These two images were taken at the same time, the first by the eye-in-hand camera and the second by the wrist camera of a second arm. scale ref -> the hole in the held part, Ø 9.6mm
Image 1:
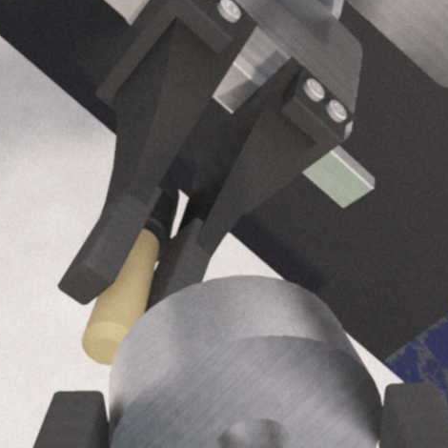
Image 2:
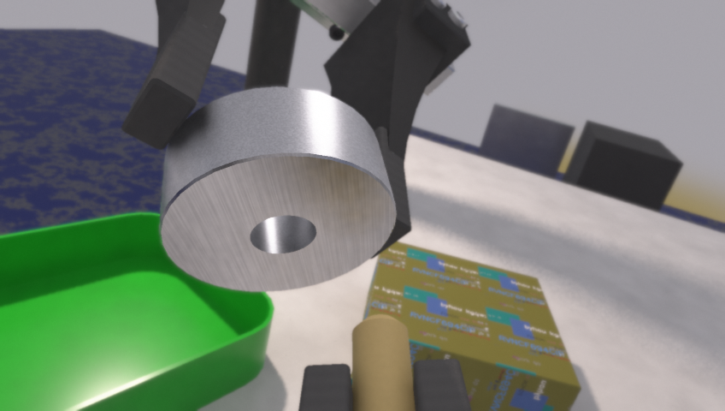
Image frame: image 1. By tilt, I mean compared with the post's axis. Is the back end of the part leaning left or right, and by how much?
Right, 11°

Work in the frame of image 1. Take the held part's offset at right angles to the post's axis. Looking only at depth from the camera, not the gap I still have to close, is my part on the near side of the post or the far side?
It's on the near side.

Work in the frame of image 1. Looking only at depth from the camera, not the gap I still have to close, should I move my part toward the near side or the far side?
Toward the far side.

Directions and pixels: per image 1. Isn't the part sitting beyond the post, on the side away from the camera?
No

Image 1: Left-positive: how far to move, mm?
18.4 mm

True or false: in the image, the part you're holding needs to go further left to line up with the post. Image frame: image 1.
True
